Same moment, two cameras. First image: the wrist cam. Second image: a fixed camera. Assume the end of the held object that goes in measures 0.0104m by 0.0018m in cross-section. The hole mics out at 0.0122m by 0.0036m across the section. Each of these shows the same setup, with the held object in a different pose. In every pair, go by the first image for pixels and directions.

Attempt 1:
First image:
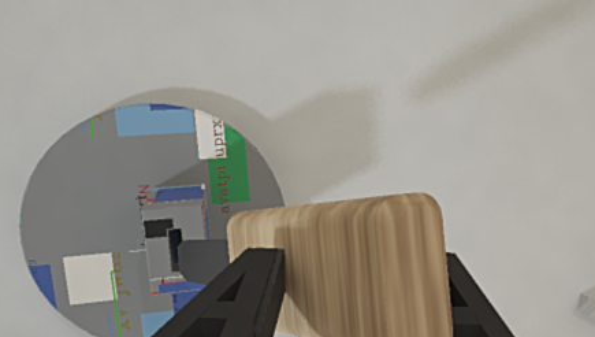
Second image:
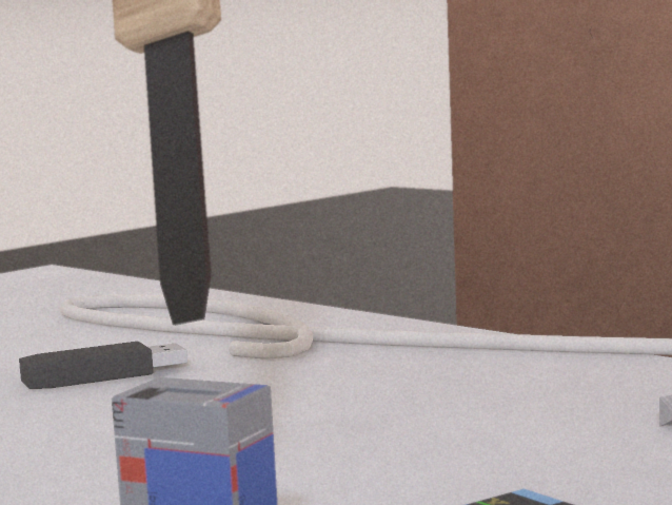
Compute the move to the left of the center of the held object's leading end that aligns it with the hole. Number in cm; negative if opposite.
0.16

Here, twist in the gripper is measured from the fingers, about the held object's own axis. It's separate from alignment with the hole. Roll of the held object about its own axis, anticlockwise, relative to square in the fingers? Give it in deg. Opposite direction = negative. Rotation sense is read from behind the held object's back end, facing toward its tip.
8

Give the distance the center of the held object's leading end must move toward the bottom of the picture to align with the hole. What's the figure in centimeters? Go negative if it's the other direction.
0.06

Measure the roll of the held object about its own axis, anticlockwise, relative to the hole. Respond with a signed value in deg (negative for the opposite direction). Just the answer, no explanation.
-2

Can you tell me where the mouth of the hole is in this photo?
(176, 250)

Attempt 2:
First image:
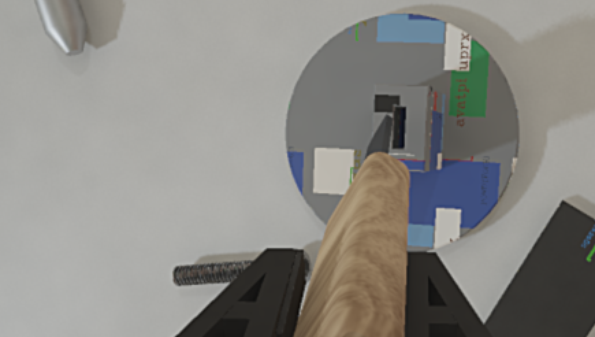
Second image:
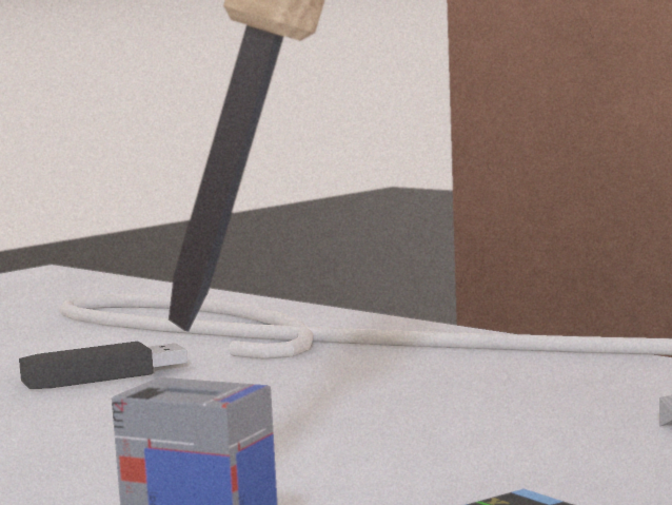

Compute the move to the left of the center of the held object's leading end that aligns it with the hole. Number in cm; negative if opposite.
-0.23

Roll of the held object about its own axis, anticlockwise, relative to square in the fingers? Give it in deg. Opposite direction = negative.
-30

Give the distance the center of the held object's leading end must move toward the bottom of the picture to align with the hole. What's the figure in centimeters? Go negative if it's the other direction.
0.03

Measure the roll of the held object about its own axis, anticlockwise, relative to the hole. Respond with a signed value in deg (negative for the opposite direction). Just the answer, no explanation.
-30

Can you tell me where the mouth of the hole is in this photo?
(399, 127)

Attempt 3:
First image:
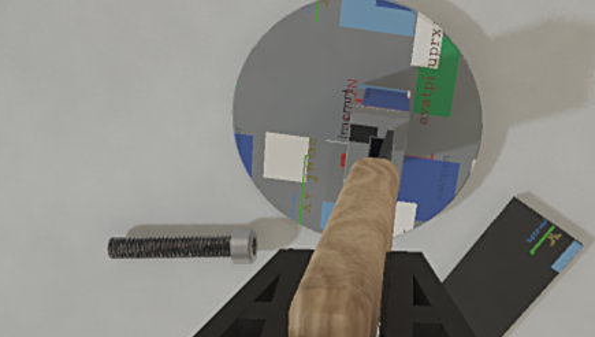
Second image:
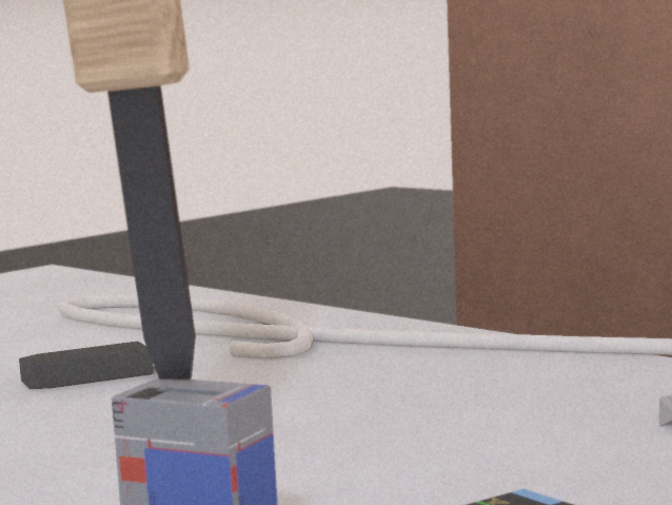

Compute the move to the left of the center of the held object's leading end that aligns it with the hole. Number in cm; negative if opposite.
0.38

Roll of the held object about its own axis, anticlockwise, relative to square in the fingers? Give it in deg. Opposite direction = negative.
-4

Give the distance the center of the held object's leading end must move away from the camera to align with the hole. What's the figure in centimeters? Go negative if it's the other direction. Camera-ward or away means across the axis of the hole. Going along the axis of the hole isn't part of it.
0.58

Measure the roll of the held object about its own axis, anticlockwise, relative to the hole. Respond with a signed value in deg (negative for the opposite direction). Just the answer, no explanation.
2

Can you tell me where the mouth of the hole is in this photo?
(374, 159)

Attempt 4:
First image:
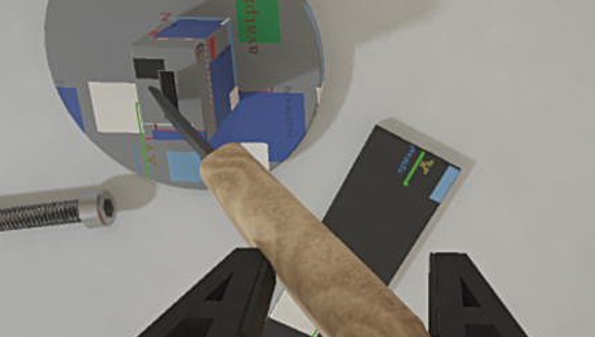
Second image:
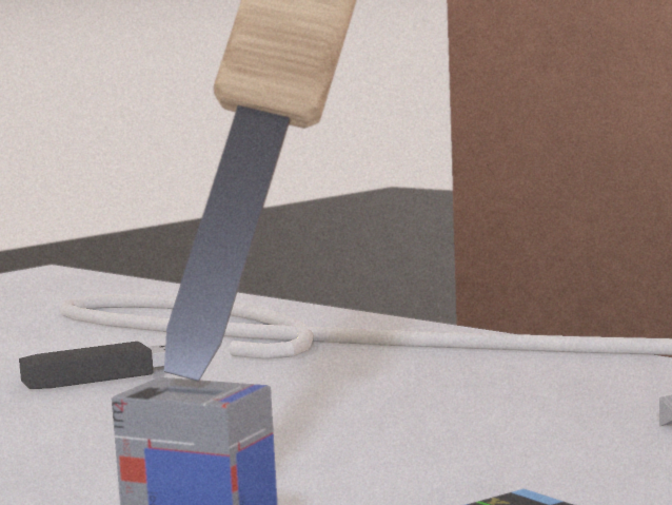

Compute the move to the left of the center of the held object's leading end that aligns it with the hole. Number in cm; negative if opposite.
-0.22

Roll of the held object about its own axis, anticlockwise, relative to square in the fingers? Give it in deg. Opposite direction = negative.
22

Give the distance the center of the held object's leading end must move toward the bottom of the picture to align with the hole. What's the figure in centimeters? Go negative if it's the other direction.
0.05

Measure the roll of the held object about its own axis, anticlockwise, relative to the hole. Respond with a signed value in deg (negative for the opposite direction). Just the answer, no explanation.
23

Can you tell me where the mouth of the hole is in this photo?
(169, 95)
